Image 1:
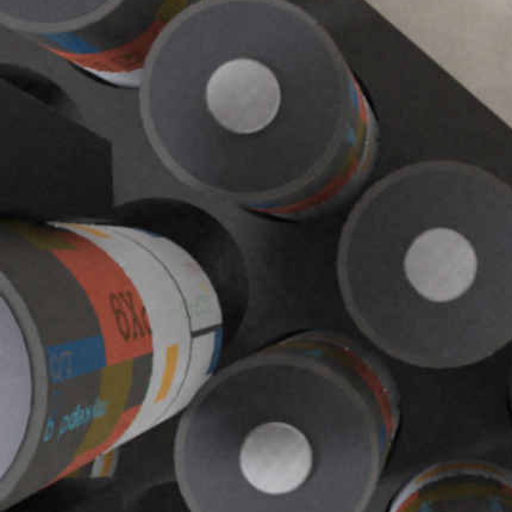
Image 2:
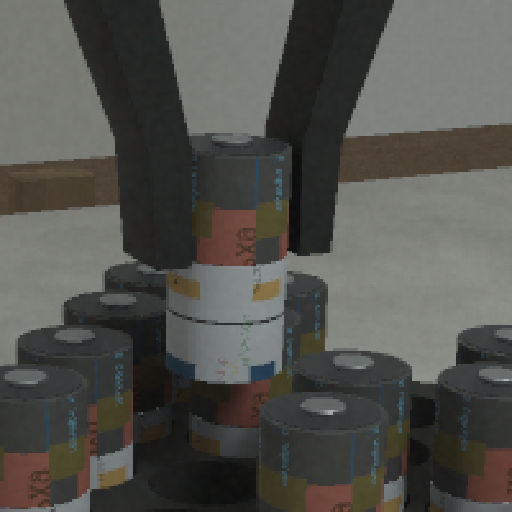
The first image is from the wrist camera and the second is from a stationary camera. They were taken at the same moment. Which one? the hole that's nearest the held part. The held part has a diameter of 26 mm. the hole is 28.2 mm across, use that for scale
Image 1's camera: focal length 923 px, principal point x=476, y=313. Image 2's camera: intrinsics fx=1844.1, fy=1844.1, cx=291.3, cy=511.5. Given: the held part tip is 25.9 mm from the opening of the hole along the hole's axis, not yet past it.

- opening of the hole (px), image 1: x=158, y=287
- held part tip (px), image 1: x=122, y=327
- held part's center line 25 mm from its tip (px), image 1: x=32, y=348
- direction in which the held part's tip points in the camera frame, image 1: [-0.01, -0.07, 1.00]
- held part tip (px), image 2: x=223, y=366
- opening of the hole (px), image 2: x=210, y=482
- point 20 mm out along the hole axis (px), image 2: x=211, y=398
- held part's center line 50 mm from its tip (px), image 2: x=231, y=144
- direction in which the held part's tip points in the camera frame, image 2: [-0.05, 0.93, 0.38]
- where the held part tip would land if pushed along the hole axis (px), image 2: x=221, y=474
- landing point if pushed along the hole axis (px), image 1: x=181, y=316

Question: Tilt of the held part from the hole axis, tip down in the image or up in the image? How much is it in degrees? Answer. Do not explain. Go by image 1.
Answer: up, 1 degree

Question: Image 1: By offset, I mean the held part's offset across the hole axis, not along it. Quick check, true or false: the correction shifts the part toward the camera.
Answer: False

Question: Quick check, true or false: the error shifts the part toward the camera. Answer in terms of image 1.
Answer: True

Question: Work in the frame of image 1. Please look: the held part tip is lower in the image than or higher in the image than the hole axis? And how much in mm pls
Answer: lower, 5.0 mm
